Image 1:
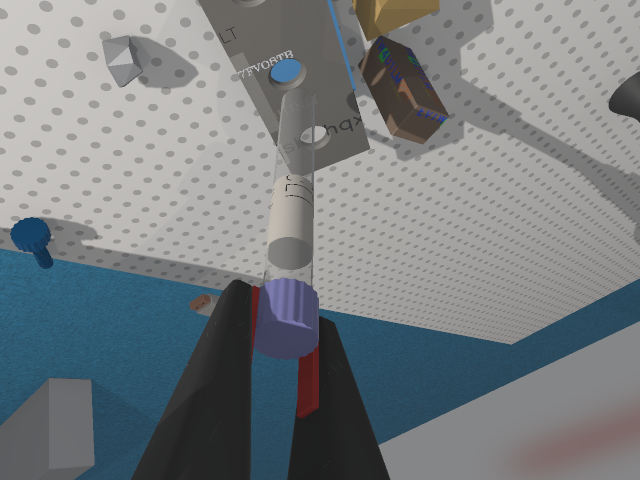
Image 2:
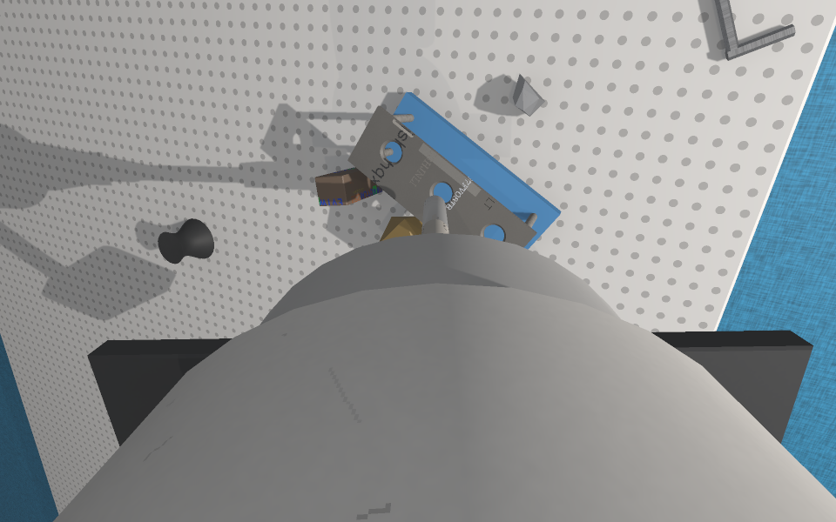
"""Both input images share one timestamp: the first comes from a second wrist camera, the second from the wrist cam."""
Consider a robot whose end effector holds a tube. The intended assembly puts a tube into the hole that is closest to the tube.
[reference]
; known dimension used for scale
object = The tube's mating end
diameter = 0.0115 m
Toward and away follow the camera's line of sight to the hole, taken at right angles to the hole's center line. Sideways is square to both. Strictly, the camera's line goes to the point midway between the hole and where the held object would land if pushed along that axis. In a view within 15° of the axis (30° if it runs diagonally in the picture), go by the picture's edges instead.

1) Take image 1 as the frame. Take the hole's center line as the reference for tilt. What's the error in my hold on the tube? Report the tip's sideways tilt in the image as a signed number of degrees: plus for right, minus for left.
11.5°

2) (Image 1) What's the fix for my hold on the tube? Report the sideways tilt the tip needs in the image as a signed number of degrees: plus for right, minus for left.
-11.5°

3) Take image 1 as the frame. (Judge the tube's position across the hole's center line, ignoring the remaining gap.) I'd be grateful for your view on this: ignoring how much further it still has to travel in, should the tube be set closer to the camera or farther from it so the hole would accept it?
farther

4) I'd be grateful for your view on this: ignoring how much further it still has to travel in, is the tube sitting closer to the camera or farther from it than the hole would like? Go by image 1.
closer

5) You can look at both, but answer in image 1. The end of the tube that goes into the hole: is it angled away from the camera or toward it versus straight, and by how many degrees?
Away from the camera, 16.8°

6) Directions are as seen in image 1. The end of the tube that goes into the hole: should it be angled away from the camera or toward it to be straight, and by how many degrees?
Toward the camera, 16.8°

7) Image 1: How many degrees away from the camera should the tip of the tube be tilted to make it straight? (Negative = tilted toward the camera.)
-16.8°
